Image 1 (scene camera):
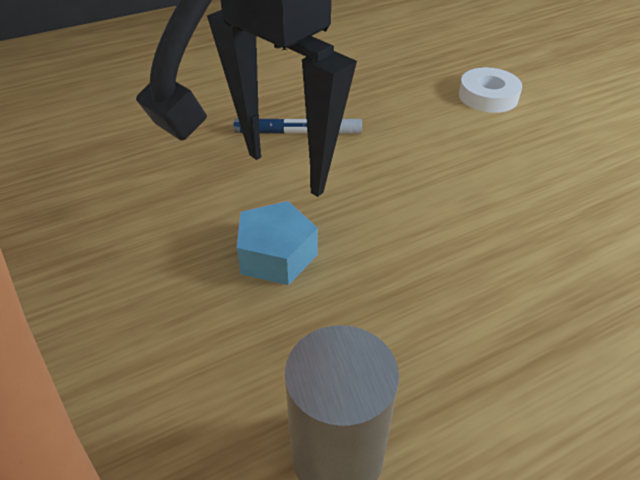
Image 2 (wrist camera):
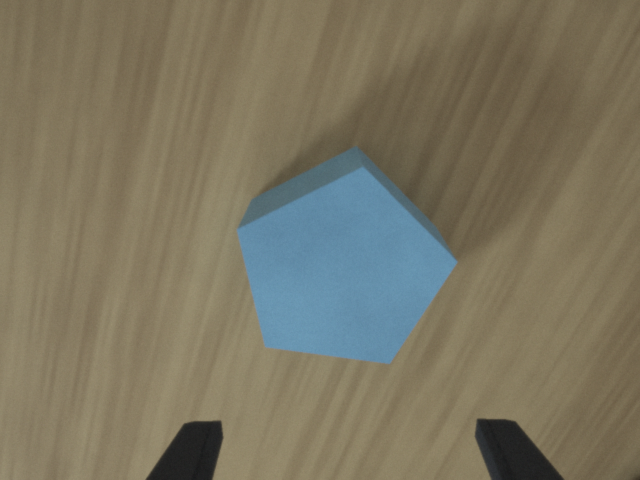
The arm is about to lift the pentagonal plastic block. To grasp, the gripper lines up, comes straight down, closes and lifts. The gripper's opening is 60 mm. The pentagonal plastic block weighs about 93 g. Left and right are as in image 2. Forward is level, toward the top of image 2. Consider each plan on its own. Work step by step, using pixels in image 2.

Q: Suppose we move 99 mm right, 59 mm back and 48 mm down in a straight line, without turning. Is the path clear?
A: Path of the gripper's tip: (348, 427) to (603, 461)
Height above the table: 81 mm to 33 mm
Nothing is in the way.
Answer: Yes

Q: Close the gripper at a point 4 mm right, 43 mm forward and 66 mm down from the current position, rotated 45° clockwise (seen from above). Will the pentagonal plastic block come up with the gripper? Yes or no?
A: Open fingertips: (288, 116) and (414, 239)
Their height above the table: 15 mm
Way in: a finger hits the pentagonal plastic block at (431, 256).
Answer: No
